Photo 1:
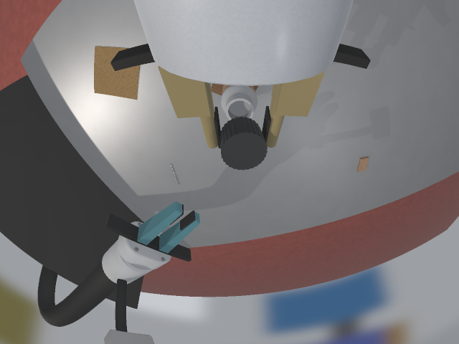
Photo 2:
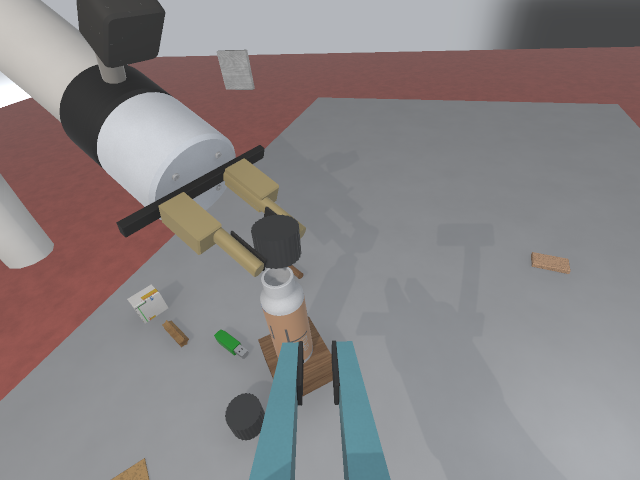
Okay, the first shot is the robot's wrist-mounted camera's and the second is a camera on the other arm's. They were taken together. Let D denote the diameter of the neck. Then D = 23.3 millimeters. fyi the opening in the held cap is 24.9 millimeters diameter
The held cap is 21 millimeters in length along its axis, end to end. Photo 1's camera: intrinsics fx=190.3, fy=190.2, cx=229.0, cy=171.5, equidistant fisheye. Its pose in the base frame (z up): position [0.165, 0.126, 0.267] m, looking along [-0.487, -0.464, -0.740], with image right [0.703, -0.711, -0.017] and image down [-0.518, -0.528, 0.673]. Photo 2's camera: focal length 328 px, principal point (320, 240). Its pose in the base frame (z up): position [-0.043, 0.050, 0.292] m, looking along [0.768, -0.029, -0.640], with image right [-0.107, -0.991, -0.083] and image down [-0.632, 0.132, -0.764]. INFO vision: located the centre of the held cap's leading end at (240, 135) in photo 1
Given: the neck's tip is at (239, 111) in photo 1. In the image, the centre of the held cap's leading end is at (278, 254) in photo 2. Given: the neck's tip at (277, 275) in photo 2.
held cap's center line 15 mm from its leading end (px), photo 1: (243, 147)
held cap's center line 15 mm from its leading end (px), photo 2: (276, 235)
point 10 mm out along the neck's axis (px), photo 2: (274, 265)
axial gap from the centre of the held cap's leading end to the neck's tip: 25.0 mm
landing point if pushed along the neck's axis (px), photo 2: (284, 280)
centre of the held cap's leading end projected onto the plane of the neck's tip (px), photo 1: (239, 119)
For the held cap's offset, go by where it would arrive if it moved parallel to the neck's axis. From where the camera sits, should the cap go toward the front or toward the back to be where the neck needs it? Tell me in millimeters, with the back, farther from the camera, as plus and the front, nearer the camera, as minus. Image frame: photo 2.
+5.9 mm
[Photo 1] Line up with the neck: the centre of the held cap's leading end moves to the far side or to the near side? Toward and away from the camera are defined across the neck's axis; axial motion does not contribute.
near side
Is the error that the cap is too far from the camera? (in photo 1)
Yes
